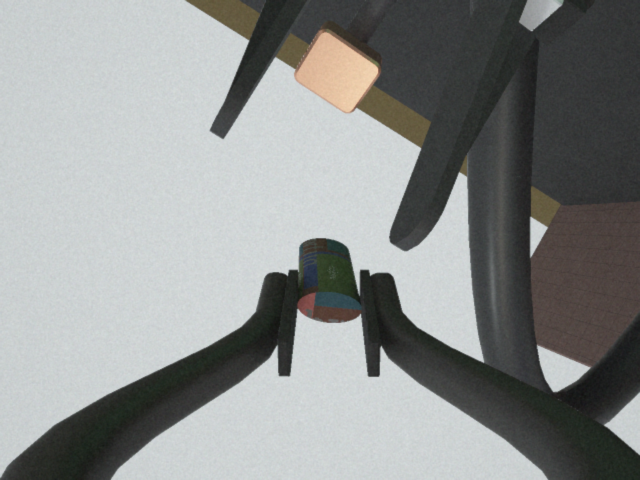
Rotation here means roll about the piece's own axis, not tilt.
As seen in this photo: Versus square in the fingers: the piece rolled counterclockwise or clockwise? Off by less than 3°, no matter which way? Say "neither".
Clockwise
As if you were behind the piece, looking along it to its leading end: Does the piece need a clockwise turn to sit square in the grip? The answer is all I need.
No
